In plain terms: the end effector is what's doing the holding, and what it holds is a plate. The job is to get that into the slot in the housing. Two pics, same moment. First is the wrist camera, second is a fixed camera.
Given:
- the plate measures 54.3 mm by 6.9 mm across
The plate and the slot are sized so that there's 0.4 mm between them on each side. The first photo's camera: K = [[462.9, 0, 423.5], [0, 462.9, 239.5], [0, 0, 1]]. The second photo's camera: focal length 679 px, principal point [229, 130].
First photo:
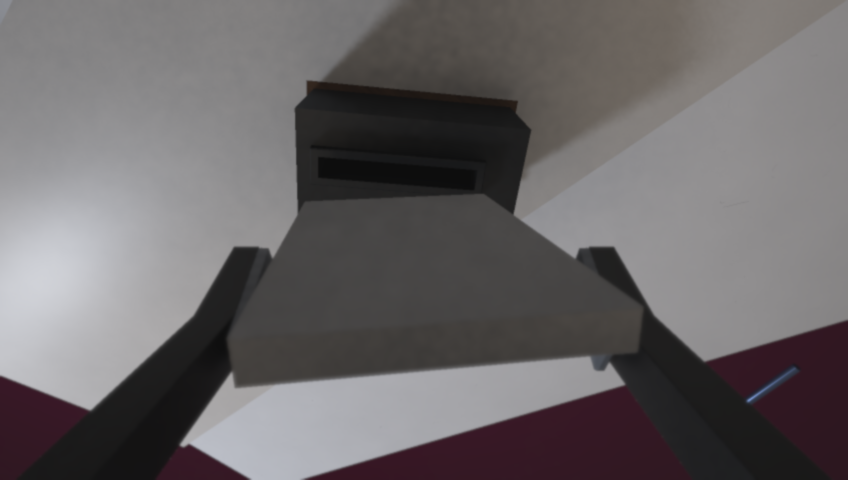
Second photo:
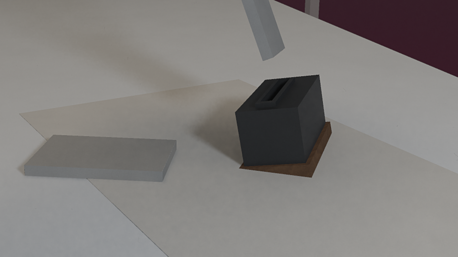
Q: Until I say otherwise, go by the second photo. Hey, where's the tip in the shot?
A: [274, 54]
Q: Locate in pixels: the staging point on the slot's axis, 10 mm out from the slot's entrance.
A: [273, 74]
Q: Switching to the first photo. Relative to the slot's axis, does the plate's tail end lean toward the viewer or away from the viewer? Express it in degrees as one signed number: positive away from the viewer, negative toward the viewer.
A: -12
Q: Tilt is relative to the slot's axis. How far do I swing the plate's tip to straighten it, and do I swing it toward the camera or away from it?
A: 12°, toward the camera
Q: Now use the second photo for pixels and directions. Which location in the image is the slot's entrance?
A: [275, 89]
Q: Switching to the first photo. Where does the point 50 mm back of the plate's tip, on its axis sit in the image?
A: [415, 260]
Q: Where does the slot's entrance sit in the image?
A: [398, 174]
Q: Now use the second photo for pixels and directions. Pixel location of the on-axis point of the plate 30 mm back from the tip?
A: [259, 10]
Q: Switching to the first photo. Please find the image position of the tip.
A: [396, 208]
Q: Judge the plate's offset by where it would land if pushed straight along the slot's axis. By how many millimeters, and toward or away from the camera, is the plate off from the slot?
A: 3 mm away from the camera.
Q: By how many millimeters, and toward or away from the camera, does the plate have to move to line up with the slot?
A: 3 mm toward the camera.
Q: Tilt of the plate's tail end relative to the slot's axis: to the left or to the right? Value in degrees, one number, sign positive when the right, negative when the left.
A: 5
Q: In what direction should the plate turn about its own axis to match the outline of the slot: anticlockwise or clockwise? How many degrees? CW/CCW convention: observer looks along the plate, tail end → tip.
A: clockwise, 6 deg
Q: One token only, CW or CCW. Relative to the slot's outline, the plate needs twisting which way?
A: CW
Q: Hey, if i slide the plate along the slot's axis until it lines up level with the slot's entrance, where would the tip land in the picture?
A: [397, 181]
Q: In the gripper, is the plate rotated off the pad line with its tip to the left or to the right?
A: left
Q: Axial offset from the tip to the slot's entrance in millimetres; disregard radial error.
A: 23 mm
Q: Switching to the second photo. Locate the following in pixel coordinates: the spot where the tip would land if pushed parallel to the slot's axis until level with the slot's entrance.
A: [279, 88]
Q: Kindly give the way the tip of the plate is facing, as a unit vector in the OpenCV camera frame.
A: [0.34, 0.93, 0.14]
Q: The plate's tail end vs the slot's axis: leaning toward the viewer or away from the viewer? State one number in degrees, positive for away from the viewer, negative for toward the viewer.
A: 7
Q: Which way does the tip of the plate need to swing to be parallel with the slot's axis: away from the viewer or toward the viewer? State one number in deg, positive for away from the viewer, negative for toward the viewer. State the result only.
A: 7
